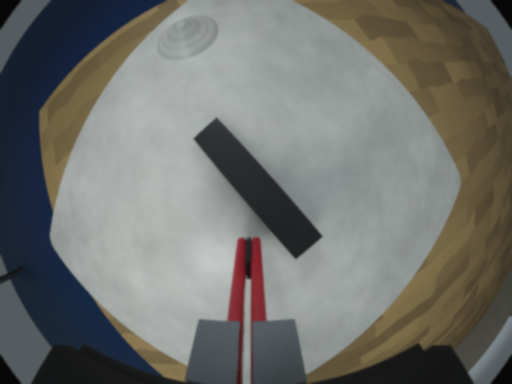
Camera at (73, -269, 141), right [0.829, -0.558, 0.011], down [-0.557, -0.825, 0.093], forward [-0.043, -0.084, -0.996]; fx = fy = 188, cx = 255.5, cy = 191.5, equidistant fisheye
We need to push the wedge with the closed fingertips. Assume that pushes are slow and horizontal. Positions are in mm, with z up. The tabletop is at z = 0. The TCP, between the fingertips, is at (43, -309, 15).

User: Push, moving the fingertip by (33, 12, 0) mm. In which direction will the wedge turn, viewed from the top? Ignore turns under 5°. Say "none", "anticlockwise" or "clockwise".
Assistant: anticlockwise
